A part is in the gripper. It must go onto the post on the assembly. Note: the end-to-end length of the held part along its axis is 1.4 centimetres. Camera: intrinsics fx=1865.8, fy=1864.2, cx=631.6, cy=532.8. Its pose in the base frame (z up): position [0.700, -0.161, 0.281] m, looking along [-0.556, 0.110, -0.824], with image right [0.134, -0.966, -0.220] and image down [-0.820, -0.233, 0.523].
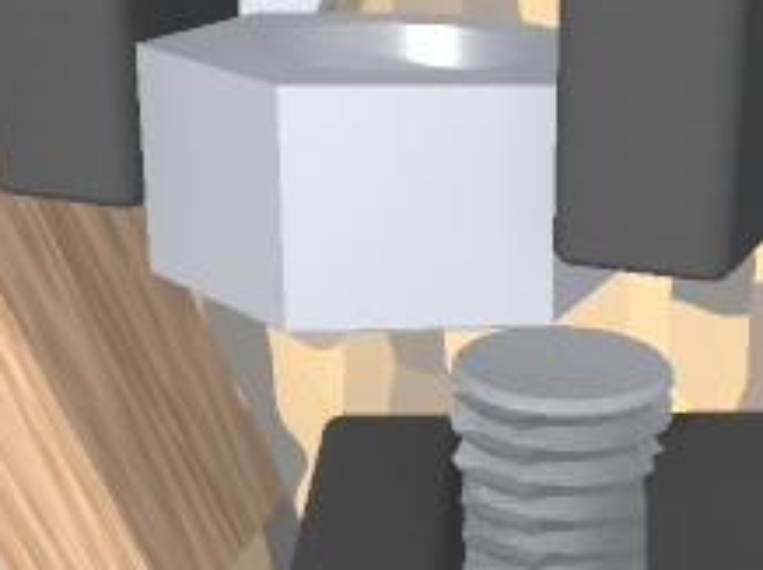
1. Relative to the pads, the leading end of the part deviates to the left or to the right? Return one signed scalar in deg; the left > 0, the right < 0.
0

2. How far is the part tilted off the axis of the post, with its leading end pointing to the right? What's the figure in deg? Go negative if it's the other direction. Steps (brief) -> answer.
Leading end at [397, 270]
10 mm back along its center line: [395, 107]
If it were straight, that would be at [396, 108]
The difference has a component of 1.2 px to the left
At about 16.93 px/mm, that's 1.2 / 16.93 = 0.1 mm
Its rear end leans asin(0.1 / 10) = 1° that way, so its leading end points to the right
So: 1

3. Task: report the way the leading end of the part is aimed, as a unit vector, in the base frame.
[-0.98, -0.13, 0.16]

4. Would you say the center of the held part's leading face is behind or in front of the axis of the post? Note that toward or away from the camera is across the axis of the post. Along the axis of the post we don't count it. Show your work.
Leading end at [397, 270], post at [563, 360]
Gap along the axis ≈ 9.2 mm
Pushed straight on, it lands at [398, 408]
Its miss has a component of 51.1 px toward the viewer
Scale that way ≈ 5.48 px/mm
Offset = 51.1 / 5.48 = 9.3 mm
So: In front

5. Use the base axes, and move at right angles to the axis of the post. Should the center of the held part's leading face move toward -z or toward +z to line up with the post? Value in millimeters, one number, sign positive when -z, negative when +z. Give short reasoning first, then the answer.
Move to the right ≈ 10.8 mm, along [0.08, -0.96, -0.28]
Move away from the viewer ≈ 9.3 mm, along [-0.15, 0.26, -0.95]
z: 10.8 × -0.28 + 9.3 × -0.95 = -11.9 mm
So: 11.9

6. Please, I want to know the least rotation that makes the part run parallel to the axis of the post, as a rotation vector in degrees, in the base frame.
[0, -2, -1]

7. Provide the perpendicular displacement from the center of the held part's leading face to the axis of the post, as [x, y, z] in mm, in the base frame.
[-0.6, -7.9, -11.9]

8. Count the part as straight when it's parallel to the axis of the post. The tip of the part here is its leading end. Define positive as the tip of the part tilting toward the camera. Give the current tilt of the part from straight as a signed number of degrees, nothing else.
2
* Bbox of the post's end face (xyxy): [457, 325, 667, 399]
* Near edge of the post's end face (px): [566, 399]
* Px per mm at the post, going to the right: 14.5
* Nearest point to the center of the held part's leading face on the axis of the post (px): [567, 231]
